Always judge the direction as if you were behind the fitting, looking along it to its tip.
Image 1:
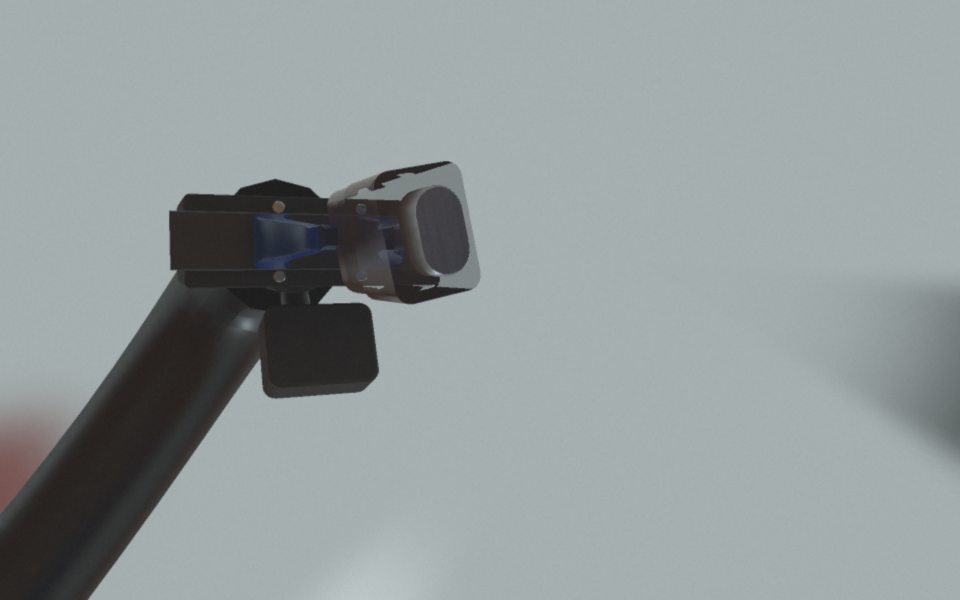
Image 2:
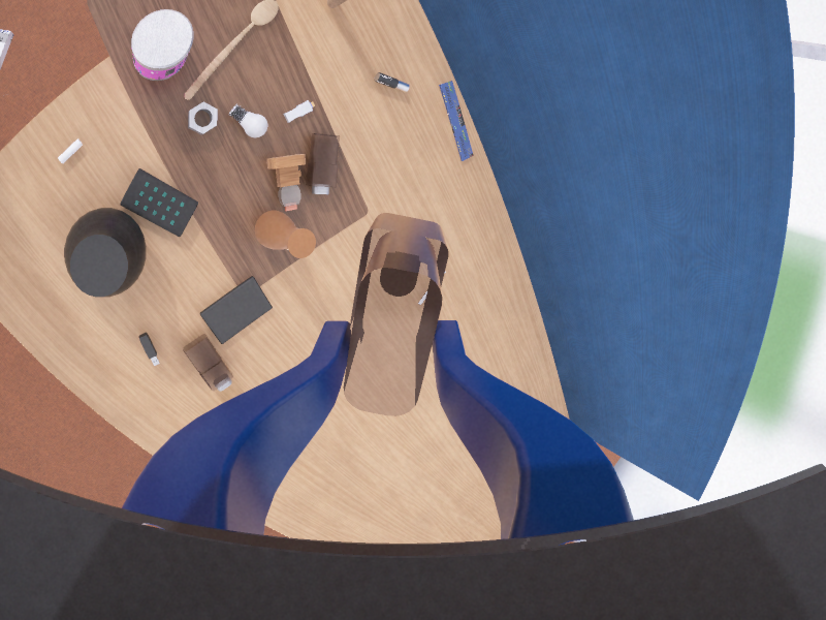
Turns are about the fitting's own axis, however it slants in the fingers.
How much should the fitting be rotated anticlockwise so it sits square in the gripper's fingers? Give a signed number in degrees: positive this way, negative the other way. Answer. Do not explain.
11.8
